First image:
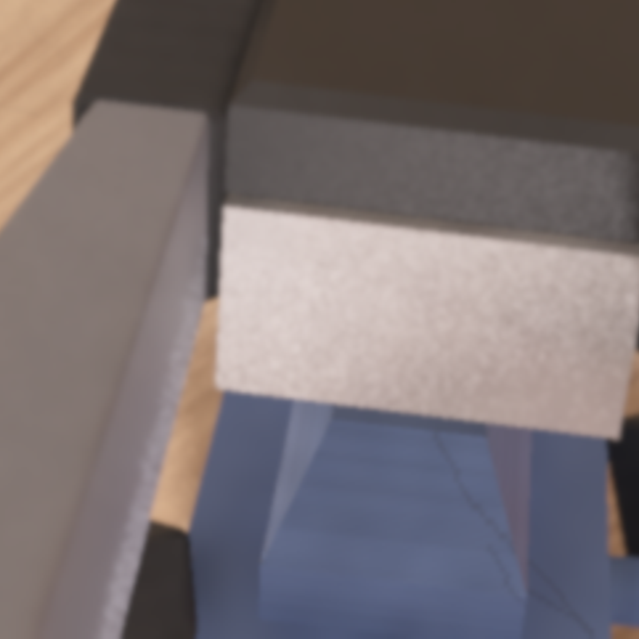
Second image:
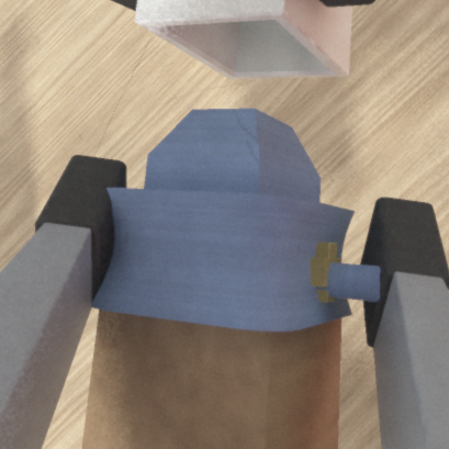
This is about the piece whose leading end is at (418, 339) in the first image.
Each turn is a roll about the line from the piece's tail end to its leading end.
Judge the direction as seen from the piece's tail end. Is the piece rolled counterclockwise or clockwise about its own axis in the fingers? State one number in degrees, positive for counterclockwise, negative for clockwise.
25

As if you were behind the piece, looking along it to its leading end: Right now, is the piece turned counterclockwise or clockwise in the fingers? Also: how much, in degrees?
Counterclockwise, 25 degrees

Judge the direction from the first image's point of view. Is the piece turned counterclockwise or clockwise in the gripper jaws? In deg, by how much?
Clockwise, 25 degrees

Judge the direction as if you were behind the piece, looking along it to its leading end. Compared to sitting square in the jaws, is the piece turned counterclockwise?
Yes
